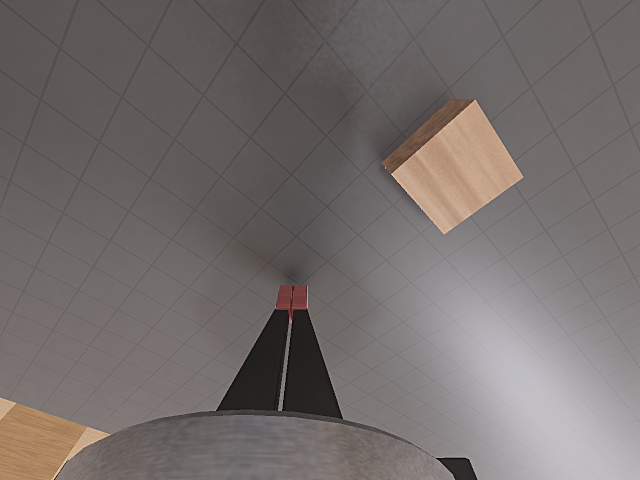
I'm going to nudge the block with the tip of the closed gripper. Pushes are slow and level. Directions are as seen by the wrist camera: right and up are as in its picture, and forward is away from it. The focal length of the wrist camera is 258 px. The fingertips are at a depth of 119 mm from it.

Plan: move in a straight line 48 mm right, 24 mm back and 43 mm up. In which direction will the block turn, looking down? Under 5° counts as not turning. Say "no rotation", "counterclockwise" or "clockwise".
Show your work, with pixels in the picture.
The push goes from (293, 292) to (418, 188).
In the picture, it goes mostly right.
The center of mass is at (447, 169).
The push's line passes through the center of mass.
Pushing right, through the center of mass, slides it with almost no turn.
Answer: no rotation

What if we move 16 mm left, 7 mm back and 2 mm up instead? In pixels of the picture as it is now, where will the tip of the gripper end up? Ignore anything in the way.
(255, 291)
